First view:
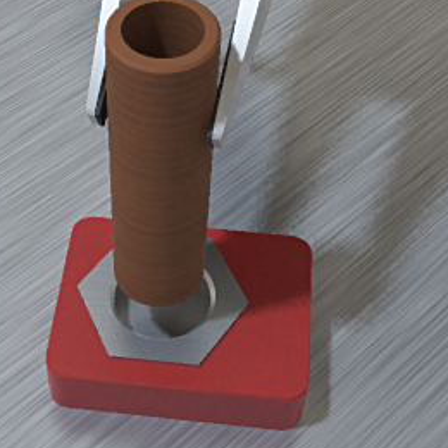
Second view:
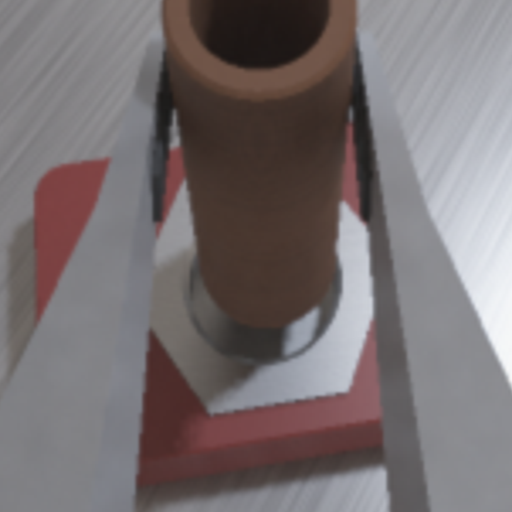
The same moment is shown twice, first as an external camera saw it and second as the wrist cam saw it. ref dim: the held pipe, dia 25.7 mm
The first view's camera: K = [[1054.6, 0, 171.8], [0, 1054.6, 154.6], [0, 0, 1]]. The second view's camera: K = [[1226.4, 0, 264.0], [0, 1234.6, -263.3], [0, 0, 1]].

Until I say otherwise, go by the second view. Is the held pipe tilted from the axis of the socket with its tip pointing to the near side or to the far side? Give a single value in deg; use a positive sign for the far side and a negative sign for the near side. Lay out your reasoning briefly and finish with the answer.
Tip at (267, 254)
50 mm back along its center line: (263, 139)
If it were straight, that would be at (263, 139)
The difference has a component of 0.0 px to the far side
At about 6.24 px/mm, that's 0.0 / 6.24 = 0.0 mm
Its tail end leans asin(0.0 / 50) = 0° that way
Answer: 0
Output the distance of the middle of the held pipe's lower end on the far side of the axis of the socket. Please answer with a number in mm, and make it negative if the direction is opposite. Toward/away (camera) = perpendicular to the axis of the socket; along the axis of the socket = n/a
-0.1
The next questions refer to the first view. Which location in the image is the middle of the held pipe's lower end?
(159, 268)
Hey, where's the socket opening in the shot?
(162, 294)
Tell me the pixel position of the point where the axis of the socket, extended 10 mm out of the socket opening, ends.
(162, 275)
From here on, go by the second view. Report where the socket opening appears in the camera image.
(262, 277)
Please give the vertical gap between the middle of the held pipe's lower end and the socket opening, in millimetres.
12.9 mm
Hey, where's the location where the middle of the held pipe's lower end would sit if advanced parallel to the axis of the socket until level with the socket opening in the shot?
(268, 277)
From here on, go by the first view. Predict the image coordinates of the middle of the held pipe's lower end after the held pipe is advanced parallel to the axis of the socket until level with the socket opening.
(158, 293)
